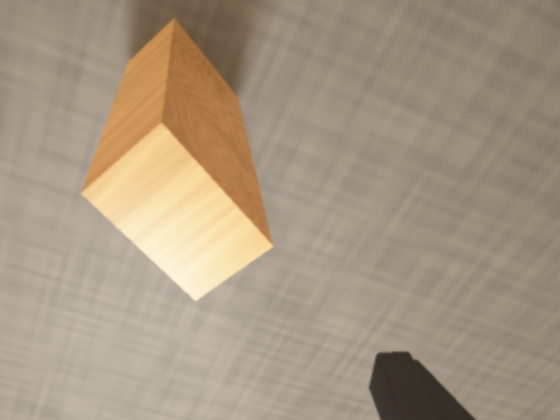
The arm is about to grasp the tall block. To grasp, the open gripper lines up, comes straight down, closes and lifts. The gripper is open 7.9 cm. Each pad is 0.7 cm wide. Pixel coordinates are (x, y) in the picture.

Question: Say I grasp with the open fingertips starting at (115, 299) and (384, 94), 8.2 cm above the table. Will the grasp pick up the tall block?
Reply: Yes.
